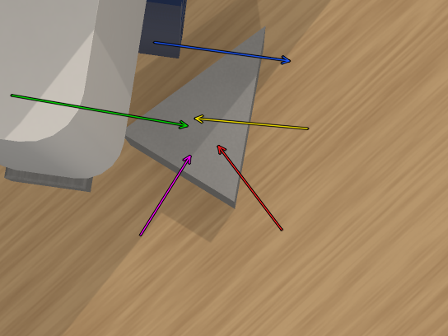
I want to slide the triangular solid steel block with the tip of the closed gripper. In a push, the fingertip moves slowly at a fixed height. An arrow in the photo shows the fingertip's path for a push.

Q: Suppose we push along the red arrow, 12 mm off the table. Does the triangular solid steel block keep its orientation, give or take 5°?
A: No.
